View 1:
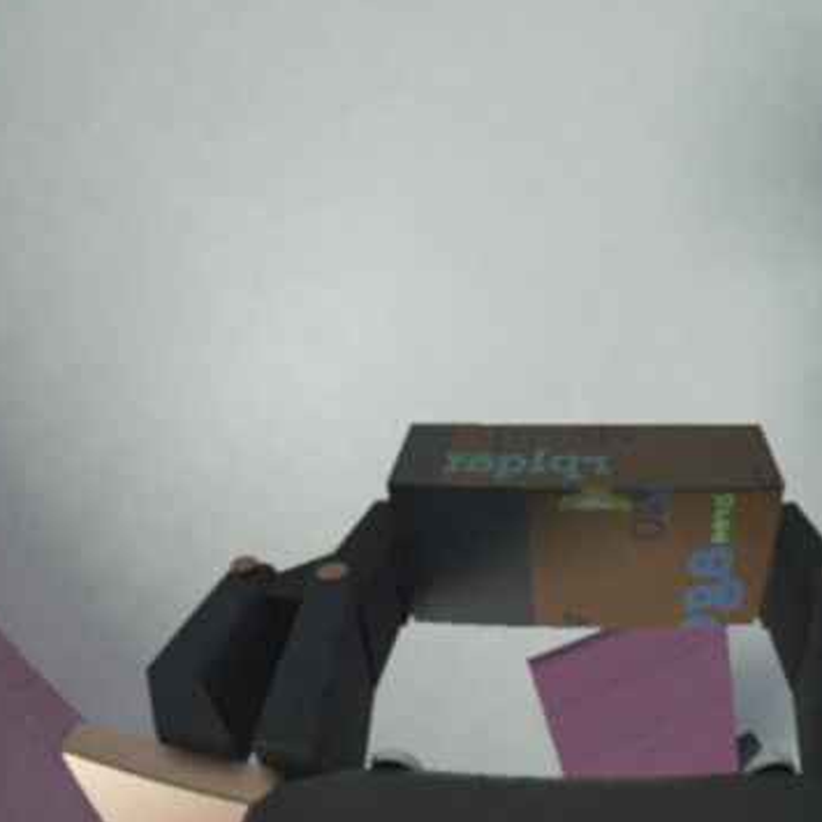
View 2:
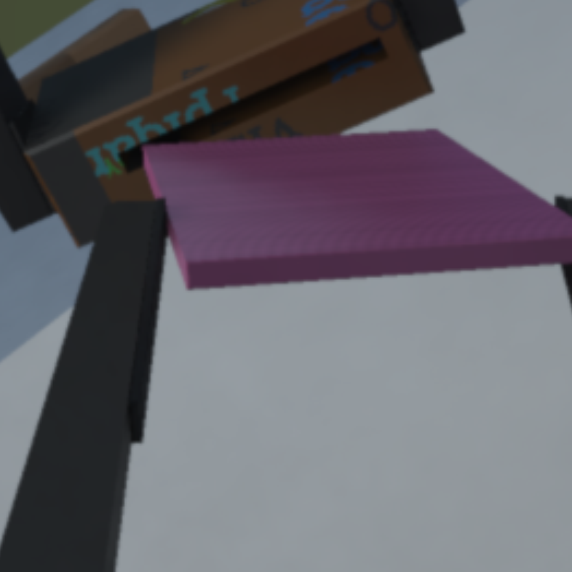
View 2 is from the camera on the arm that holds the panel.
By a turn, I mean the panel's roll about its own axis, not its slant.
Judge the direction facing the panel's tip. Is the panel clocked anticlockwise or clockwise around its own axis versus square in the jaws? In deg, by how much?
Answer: 2° clockwise
